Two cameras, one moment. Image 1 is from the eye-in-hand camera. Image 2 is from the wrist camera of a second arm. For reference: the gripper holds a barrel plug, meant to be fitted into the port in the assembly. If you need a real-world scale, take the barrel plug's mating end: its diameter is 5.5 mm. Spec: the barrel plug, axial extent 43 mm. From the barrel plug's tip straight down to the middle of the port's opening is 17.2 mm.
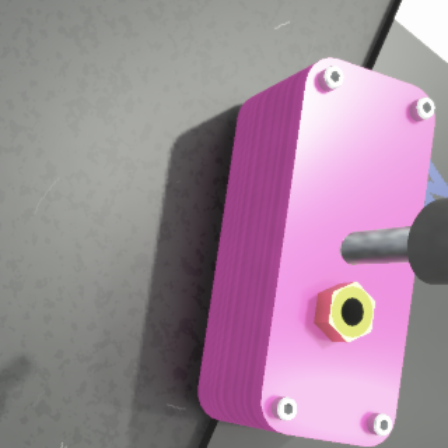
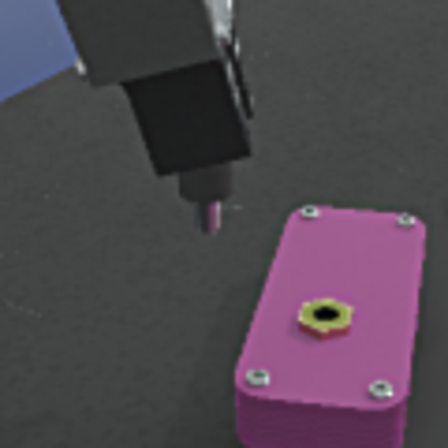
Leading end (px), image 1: (348, 248)
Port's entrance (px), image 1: (352, 311)
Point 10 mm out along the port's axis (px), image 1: (414, 309)
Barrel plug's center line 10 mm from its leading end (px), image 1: (430, 242)
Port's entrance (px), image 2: (325, 314)
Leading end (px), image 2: (208, 229)
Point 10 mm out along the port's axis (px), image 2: (326, 277)
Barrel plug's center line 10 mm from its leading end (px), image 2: (206, 192)
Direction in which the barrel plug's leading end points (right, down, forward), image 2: [-0.01, 0.72, 0.70]
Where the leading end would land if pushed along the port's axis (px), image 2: (211, 291)
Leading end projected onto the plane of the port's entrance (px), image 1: (248, 264)
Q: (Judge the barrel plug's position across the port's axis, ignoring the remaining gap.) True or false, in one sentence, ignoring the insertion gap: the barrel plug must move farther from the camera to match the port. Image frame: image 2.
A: False, it must not move farther from the camera.
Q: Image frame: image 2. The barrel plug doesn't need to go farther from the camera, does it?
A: No, it doesn't.
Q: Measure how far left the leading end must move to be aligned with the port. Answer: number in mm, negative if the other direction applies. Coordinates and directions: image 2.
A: -26.7
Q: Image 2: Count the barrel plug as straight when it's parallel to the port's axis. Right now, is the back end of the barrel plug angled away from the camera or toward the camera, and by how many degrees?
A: Toward the camera, 6 degrees
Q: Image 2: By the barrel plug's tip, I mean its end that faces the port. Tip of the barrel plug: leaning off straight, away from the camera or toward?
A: Away
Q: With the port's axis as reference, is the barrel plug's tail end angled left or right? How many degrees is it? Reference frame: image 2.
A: 0 degrees
